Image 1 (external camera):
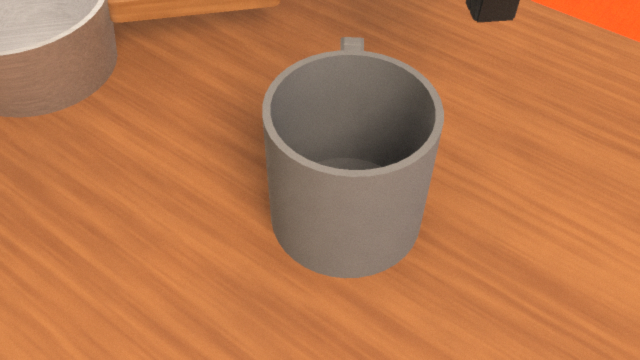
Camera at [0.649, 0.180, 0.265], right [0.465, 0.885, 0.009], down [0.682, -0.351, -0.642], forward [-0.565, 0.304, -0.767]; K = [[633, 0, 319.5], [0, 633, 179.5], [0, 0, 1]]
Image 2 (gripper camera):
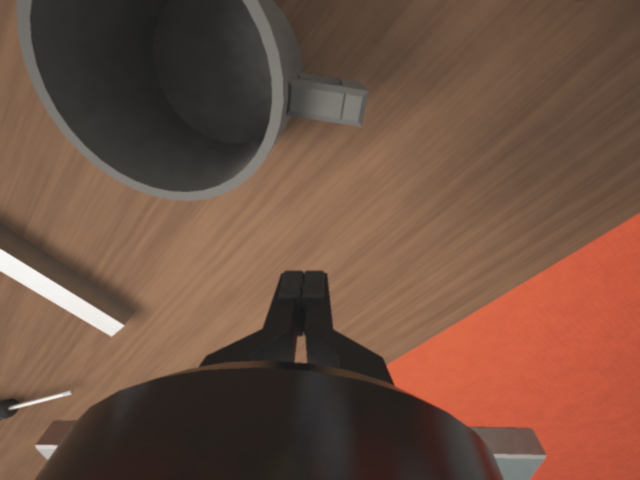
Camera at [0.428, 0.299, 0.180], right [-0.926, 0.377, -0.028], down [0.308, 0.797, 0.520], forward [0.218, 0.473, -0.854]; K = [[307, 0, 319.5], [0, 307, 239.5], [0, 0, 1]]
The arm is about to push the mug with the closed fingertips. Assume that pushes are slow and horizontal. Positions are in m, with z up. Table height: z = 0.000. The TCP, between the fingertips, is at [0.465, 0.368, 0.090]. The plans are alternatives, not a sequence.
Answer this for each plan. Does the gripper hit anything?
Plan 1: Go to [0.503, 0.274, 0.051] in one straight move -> Yes
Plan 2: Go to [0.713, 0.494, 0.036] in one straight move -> No
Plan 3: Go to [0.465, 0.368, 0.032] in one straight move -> No
